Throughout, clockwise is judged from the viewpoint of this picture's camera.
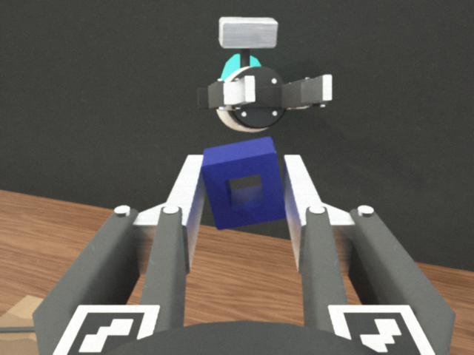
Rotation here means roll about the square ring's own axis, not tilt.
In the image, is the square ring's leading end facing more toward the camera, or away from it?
Away

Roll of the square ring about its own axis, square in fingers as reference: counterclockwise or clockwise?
Counterclockwise
